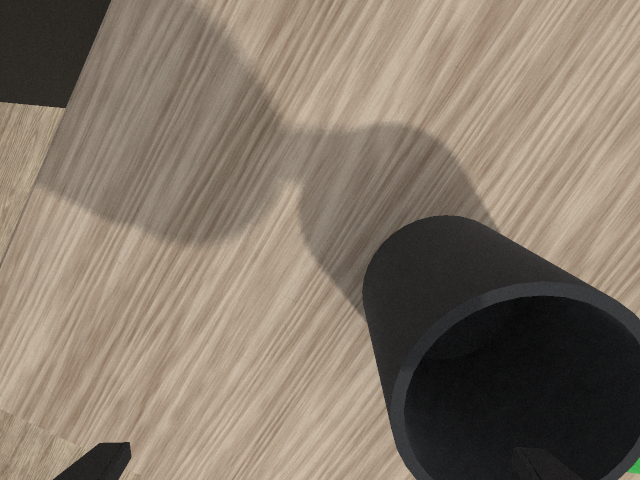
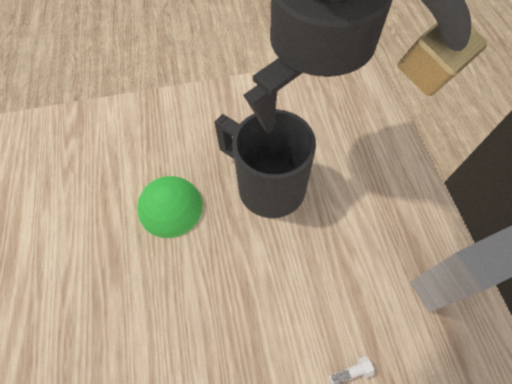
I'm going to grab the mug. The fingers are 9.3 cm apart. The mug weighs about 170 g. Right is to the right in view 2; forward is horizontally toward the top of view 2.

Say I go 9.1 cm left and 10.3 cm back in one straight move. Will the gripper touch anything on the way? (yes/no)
no
